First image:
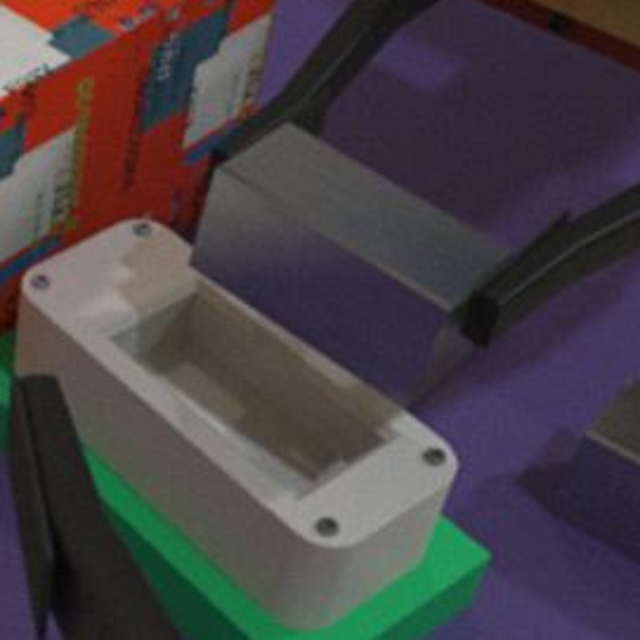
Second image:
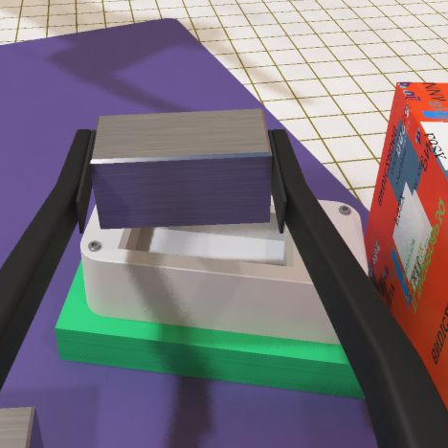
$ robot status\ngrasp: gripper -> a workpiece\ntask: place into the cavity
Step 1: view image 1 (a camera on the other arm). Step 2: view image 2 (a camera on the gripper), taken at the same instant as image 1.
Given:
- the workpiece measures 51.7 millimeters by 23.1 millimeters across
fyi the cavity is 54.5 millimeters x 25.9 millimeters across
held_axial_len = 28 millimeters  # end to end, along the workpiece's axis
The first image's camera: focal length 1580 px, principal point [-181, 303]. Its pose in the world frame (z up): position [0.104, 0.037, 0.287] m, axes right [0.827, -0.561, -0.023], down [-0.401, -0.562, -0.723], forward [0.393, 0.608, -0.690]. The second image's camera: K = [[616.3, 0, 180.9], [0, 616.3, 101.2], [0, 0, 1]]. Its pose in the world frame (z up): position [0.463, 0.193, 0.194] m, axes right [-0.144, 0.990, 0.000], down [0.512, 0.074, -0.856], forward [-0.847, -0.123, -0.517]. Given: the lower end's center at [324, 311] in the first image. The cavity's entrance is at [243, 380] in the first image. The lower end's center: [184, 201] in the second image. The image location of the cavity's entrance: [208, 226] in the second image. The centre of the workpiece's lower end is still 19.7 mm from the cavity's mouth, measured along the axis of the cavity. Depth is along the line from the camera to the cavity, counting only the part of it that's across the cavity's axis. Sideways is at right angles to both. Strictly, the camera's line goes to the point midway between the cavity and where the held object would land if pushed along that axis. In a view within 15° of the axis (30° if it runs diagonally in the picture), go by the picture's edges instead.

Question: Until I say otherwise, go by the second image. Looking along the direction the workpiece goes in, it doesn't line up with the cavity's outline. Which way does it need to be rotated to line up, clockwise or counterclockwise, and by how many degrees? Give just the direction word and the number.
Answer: clockwise 8.3

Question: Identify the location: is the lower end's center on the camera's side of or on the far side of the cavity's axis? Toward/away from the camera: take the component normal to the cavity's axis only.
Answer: camera's side

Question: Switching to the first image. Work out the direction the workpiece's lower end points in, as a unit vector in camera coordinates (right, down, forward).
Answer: [-0.05, 0.72, 0.70]

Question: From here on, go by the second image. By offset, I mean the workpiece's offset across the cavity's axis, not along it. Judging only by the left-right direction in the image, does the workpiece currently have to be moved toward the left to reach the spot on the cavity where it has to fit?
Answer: No

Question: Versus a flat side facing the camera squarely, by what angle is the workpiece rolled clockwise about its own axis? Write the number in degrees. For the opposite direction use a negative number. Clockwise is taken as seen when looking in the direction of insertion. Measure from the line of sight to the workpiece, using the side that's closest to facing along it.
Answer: 2.4

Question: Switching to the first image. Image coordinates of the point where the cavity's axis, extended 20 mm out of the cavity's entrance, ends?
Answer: [260, 312]

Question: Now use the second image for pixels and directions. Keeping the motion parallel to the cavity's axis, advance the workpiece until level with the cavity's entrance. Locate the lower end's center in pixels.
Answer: [184, 246]

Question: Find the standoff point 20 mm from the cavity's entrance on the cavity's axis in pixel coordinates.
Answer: [210, 181]

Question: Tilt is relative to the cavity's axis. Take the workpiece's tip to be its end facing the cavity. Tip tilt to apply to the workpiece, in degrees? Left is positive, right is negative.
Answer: +3.0°

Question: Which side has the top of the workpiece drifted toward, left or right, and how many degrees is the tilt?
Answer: Left, 3.0°

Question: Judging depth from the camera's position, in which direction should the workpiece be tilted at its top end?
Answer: Away from the camera's position

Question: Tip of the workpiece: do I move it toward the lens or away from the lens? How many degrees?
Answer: Toward the lens, 2.8°

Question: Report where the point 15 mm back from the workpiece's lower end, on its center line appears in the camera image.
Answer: [182, 165]

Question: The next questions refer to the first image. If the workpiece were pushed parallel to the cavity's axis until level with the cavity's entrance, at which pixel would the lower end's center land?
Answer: [305, 379]

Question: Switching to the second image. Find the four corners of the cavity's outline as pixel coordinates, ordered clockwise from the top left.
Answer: [140, 195], [287, 209], [287, 262], [124, 245]

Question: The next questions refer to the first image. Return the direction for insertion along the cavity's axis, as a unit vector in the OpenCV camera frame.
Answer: [0.02, 0.72, 0.69]
